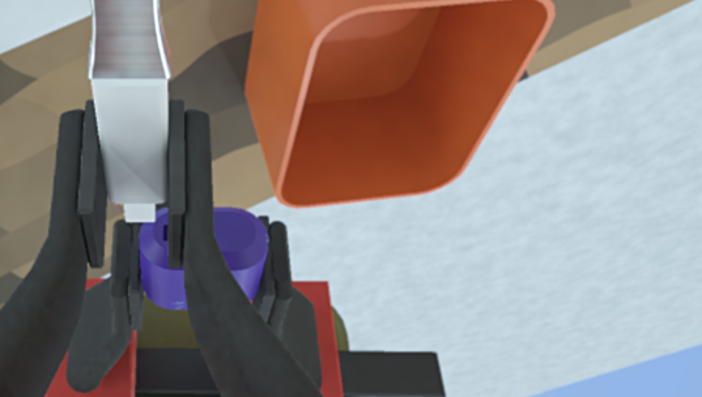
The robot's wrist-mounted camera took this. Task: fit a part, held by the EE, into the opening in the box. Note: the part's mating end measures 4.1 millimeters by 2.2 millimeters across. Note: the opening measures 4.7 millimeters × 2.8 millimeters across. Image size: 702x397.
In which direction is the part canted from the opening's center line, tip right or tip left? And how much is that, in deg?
0°

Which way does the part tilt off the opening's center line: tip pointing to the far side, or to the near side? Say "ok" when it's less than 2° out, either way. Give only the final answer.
ok

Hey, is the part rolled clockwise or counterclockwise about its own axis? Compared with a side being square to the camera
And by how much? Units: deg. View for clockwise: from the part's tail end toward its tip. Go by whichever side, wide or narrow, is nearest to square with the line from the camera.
Clockwise, 5°

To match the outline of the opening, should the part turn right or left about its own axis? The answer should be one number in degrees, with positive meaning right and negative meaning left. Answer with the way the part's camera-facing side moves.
-1
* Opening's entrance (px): (178, 232)
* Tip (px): (140, 215)
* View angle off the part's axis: 30°
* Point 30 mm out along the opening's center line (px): (182, 101)
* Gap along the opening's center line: 4.5 mm
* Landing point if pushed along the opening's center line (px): (141, 231)
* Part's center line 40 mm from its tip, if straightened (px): (128, 2)
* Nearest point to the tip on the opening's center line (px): (179, 217)
